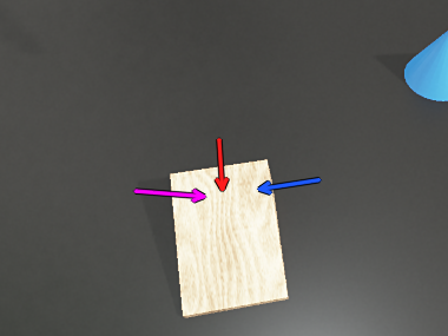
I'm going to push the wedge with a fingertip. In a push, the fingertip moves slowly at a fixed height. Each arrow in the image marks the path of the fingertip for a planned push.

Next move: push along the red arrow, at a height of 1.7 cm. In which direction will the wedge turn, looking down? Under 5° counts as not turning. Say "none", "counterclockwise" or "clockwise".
none
